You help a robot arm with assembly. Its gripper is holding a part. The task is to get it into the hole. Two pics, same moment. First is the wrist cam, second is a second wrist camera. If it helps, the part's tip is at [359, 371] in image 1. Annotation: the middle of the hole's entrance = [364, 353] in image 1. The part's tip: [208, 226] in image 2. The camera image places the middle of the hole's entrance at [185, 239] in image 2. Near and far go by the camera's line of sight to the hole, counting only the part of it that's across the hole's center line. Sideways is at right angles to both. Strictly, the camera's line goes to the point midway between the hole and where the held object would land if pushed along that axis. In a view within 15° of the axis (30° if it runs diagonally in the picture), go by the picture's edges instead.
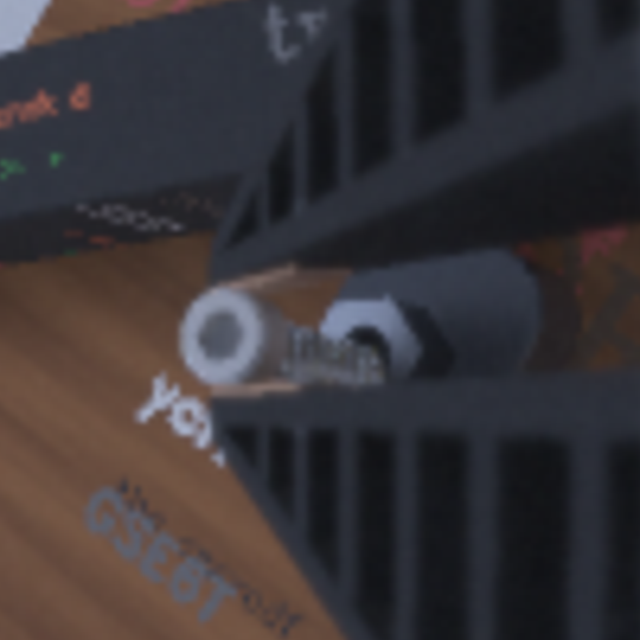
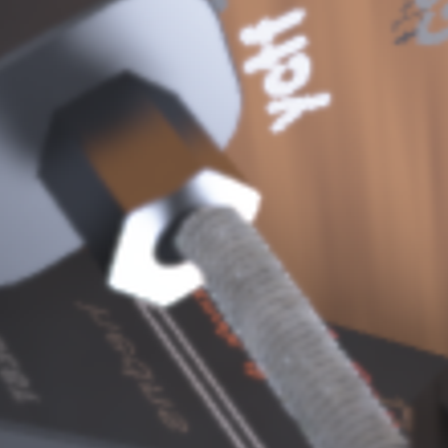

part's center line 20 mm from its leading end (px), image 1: [283, 351]
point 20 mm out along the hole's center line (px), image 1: [298, 342]
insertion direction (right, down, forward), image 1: [0.44, 0.02, 0.90]
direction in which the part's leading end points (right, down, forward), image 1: [0.49, 0.08, 0.87]
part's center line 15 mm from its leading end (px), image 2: [302, 362]
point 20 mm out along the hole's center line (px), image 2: [313, 410]
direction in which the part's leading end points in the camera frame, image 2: [-0.51, -0.63, 0.58]
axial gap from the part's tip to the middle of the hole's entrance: 1 mm
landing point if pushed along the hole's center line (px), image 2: [204, 221]
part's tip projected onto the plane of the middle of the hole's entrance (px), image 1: [361, 371]

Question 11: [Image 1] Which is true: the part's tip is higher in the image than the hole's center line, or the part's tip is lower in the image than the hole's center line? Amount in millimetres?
lower, 2 mm

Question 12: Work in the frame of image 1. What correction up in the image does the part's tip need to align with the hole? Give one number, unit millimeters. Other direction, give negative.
2

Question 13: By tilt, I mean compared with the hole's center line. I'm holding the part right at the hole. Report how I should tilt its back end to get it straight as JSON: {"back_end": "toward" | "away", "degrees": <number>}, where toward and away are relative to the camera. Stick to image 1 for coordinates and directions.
{"back_end": "toward", "degrees": 3.9}

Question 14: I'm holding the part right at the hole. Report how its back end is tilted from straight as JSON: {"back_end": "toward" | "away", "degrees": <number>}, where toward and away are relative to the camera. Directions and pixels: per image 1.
{"back_end": "away", "degrees": 3.9}

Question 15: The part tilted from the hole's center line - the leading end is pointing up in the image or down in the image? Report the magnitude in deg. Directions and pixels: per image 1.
down, 2.8°

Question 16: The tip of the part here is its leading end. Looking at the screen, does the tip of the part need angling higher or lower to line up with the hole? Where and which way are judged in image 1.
Higher

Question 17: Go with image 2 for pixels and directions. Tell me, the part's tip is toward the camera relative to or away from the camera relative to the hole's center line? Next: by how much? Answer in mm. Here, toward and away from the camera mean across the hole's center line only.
0 mm
